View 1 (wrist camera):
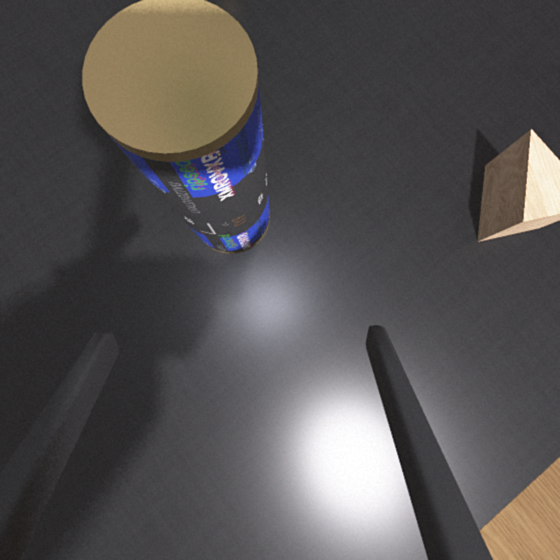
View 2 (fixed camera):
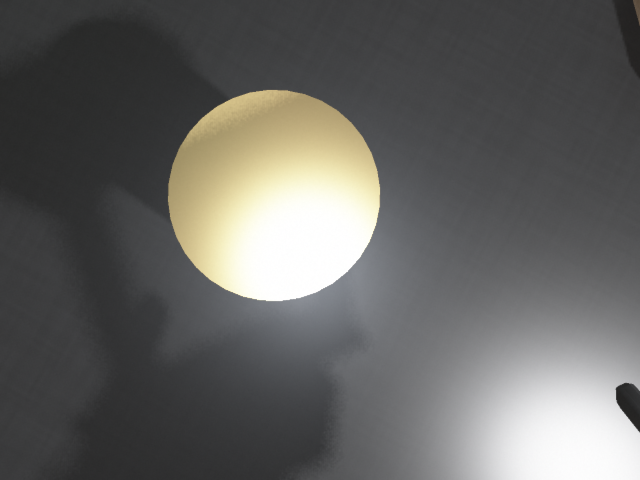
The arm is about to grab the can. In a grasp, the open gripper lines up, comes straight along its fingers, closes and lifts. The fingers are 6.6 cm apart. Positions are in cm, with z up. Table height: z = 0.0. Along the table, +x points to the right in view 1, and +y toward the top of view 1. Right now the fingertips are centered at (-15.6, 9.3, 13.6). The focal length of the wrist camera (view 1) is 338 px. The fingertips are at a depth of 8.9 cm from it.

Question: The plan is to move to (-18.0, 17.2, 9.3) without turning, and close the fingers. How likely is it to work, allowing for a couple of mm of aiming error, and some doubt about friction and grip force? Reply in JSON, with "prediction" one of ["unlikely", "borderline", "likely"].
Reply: {"prediction": "likely"}

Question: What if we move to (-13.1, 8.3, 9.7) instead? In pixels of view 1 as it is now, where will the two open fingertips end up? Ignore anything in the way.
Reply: (229, 364) and (406, 360)

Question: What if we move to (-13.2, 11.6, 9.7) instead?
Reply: (229, 278) and (400, 274)

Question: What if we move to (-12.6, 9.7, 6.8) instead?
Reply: (251, 327) and (393, 324)

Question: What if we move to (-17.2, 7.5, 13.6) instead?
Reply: (46, 414) and (305, 408)
